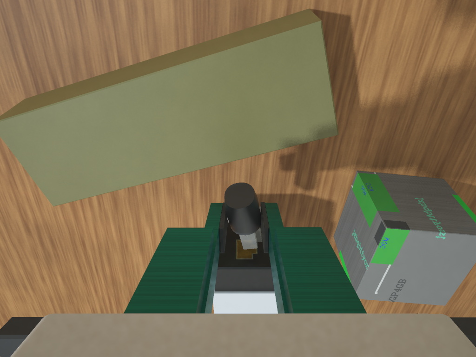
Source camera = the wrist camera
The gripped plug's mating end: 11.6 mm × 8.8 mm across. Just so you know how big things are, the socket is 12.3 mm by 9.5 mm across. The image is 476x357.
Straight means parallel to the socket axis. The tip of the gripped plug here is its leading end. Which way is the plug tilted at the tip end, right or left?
Right
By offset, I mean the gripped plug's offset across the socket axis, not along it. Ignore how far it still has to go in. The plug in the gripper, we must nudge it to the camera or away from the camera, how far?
Away from the camera, 1 mm.
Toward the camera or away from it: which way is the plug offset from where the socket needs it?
Toward
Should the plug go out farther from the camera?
Yes
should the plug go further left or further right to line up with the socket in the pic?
further left
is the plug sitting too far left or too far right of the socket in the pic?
too far right
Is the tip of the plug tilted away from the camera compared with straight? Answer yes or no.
yes
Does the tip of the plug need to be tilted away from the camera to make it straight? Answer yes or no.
no
